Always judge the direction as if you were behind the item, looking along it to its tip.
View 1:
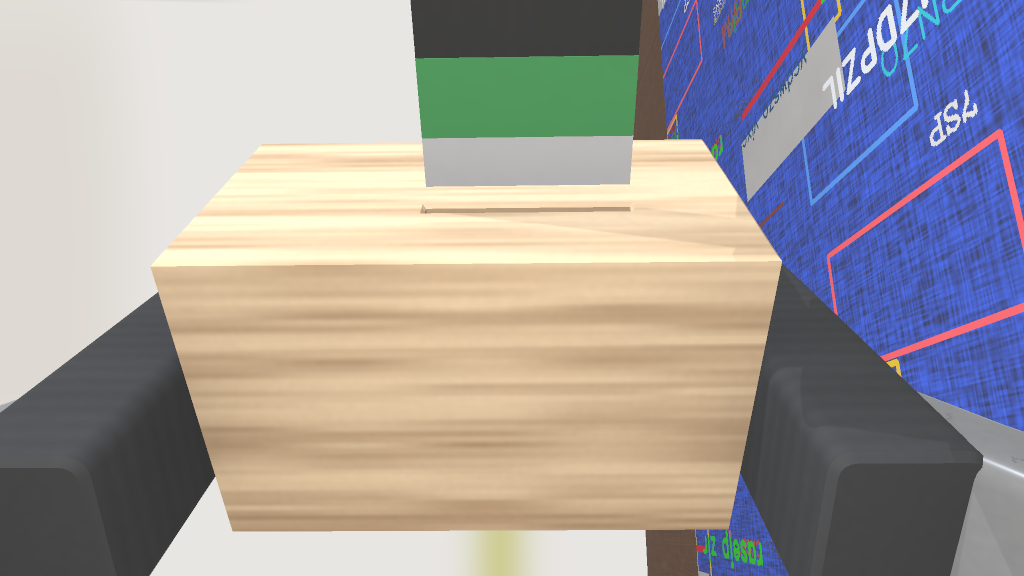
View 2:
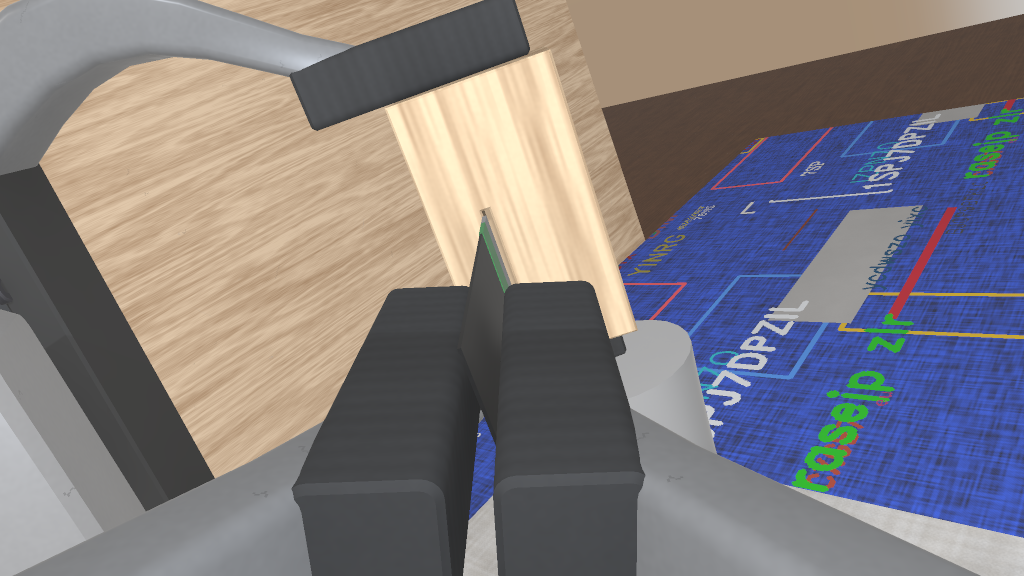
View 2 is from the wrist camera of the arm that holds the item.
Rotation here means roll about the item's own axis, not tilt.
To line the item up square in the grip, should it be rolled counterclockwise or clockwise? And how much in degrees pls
16 degrees clockwise
